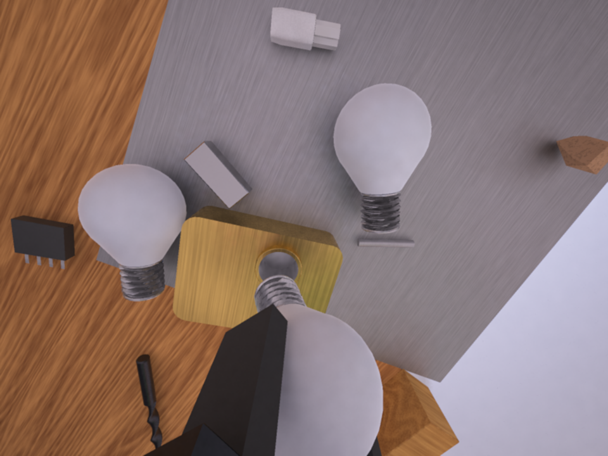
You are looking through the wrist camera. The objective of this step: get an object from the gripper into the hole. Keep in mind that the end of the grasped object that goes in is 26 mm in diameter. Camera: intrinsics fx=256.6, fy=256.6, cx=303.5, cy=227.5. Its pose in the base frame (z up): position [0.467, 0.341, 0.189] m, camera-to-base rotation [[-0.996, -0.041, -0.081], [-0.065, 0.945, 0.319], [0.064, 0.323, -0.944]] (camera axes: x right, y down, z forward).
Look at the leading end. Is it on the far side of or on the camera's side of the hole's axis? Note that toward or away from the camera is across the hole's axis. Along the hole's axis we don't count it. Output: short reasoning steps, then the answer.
Leading end at (275,292), hole at (278,270)
Gap along the axis ≈ 23.1 mm
Pushed straight in, it lands at (277,272)
Its miss has a component of 2.9 px away from the camera
Scale that way ≈ 1.33 px/mm
Offset = 2.9 / 1.33 = 2.2 mm
So: far side
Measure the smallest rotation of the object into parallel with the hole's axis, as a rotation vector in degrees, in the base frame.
[5, 15, 0]
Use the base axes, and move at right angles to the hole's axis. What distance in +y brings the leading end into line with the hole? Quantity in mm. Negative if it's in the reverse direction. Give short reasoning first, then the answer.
Move right ≈ 0.7 mm, along [-1.00, 0.03, 0.00]
Move away from the camera ≈ -2.2 mm, along [0.03, 1.00, 0.00]
y: 0.7 × 0.03 + -2.2 × 1.0 = -2.2 mm
So: -2.2
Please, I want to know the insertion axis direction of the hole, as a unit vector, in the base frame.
[0.00, 0.00, -1.00]
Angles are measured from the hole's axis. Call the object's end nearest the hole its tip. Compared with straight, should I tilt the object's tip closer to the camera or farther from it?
Farther from the camera.
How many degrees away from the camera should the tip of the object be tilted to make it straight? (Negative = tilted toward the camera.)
5°
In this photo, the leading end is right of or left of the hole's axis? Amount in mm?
0.7 mm left
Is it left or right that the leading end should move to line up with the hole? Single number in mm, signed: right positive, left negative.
0.7
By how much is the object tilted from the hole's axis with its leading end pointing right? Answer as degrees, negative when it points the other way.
-15
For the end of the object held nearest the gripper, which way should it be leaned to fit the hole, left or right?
left
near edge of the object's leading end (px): (277,275)
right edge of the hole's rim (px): (298,271)
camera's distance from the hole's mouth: 17.5 cm
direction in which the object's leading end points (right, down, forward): [-0.31, -0.41, 0.86]
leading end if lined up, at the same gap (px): (277,288)
